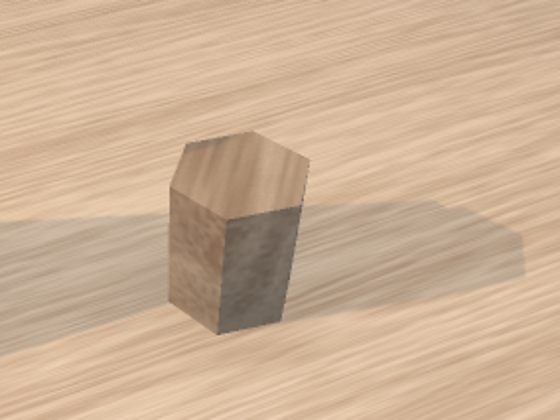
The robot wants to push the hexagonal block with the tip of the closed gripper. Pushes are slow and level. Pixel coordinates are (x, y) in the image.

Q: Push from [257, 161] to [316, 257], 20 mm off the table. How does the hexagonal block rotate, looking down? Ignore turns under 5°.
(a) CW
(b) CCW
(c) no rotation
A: a

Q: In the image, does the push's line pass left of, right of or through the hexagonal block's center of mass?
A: Right of it

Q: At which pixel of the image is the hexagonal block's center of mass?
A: [234, 235]

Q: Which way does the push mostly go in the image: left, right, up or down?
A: down
